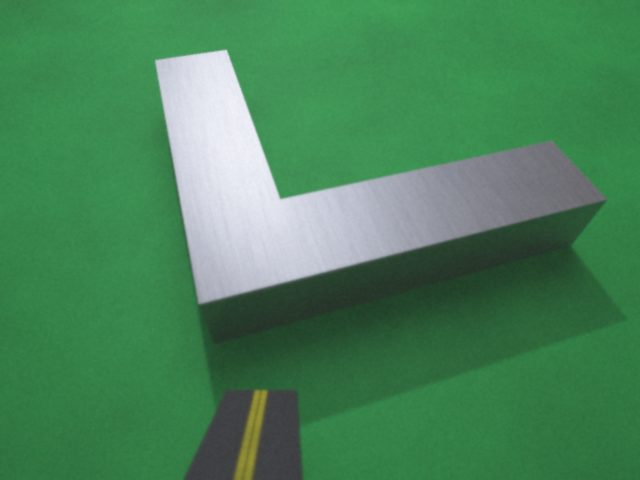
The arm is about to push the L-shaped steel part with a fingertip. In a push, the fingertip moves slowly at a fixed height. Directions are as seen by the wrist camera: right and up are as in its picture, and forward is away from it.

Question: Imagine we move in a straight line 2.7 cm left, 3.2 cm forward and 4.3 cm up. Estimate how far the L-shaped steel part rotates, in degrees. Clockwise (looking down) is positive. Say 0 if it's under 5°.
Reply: 24
